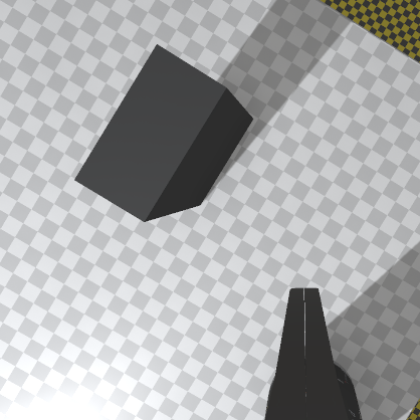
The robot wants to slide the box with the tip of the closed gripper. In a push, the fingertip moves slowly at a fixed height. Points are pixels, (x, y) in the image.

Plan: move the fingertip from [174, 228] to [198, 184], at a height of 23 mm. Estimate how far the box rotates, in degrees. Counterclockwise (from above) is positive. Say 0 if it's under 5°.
11
